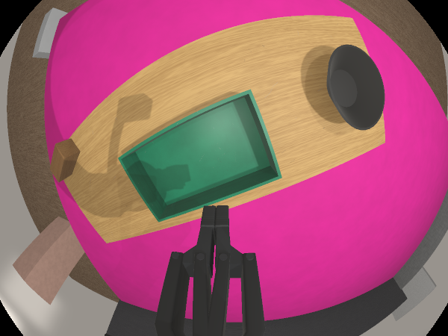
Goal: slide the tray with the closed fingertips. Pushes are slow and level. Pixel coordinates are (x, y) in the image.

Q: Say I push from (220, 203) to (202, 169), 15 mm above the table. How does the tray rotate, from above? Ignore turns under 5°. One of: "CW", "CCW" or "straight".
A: straight
